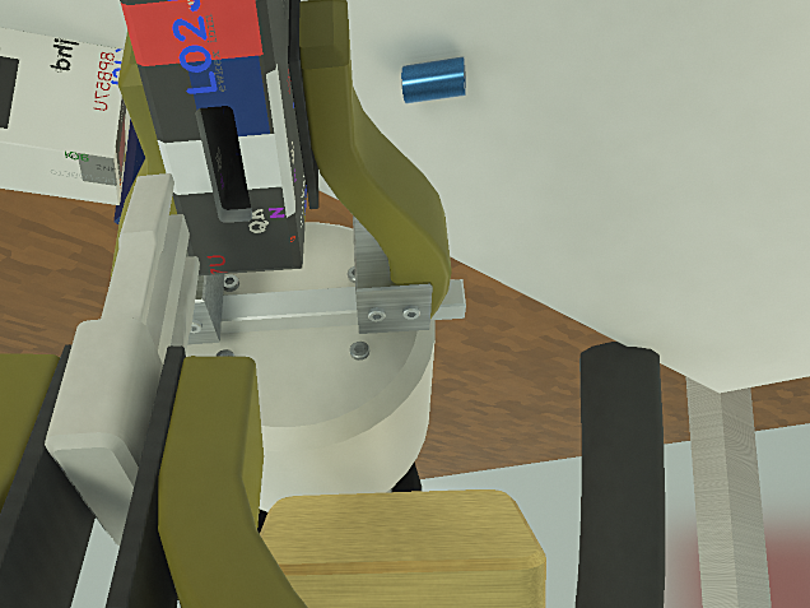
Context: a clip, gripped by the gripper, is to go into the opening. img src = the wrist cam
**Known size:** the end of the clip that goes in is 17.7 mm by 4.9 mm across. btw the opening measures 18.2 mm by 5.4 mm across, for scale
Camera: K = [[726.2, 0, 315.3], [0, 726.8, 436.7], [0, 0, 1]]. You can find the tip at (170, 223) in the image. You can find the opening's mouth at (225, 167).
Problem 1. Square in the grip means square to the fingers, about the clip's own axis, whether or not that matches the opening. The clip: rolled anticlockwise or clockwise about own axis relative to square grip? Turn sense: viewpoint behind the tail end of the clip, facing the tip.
Anticlockwise

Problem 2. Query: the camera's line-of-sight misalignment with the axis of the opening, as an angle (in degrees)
29 degrees

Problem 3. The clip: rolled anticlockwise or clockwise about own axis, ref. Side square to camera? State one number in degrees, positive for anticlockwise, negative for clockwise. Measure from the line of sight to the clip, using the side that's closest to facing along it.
25

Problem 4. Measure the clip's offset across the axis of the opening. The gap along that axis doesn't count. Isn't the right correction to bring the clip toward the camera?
Yes

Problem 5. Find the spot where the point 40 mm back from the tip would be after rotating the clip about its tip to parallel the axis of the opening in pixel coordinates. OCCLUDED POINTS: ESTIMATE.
(112, 430)

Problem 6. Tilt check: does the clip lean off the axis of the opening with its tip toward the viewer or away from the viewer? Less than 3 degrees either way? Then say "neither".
Toward

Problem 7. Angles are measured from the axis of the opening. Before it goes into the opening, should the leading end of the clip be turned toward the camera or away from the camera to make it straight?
away

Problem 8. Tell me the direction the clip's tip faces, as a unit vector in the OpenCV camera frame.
[0.01, -0.80, 0.59]

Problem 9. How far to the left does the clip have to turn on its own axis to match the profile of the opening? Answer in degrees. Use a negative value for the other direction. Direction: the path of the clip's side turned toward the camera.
-1

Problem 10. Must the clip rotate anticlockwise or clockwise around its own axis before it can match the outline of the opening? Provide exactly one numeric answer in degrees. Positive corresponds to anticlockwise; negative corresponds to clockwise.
-1

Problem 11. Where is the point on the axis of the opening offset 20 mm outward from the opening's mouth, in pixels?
(209, 244)

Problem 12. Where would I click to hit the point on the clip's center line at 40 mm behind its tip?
(124, 452)

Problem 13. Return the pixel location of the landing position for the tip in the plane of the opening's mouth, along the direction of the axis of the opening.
(180, 186)

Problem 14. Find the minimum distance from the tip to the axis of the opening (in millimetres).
8 mm
